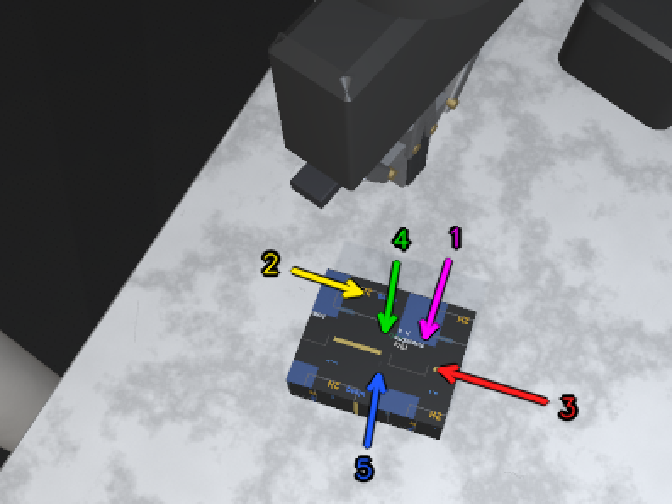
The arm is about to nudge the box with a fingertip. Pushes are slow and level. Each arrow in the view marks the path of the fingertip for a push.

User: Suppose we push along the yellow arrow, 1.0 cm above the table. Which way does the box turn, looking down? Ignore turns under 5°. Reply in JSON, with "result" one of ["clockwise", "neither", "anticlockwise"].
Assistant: {"result": "clockwise"}
